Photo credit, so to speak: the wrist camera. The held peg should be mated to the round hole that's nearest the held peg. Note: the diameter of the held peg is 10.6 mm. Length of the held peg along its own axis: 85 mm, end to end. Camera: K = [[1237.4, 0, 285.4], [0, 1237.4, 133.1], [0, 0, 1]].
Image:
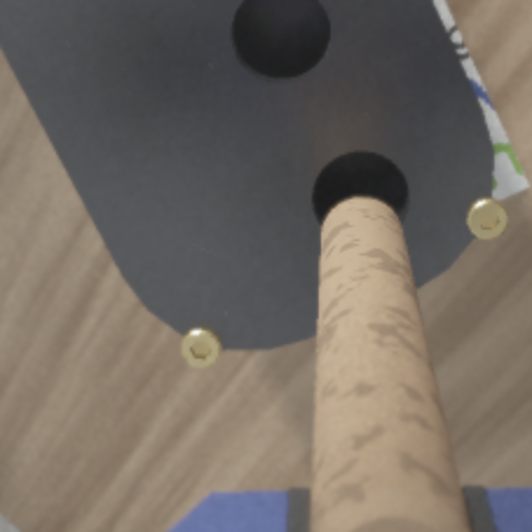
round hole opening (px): (360, 198)
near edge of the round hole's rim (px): (354, 151)
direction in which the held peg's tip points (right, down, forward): [0.04, -0.17, 0.99]
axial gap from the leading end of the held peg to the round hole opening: 7.8 mm
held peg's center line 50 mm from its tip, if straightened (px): (382, 396)
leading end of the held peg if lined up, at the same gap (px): (363, 214)
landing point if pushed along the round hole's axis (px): (359, 218)
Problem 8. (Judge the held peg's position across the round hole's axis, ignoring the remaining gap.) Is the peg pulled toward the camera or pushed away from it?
pushed
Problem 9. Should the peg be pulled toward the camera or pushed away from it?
pulled
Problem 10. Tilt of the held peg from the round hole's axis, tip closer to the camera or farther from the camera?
farther
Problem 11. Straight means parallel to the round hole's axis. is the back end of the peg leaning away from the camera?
no
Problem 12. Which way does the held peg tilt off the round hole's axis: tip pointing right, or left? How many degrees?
0°
